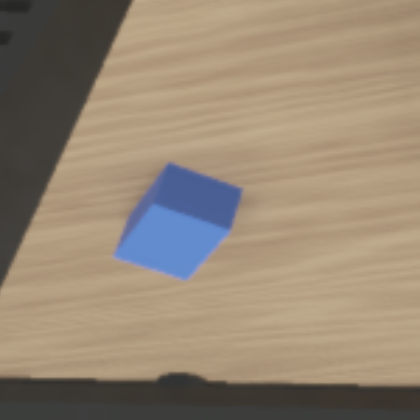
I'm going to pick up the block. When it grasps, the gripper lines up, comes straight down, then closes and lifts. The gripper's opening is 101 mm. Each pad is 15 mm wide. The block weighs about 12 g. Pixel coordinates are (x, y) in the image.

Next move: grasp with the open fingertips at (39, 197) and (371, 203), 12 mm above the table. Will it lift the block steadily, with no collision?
No.
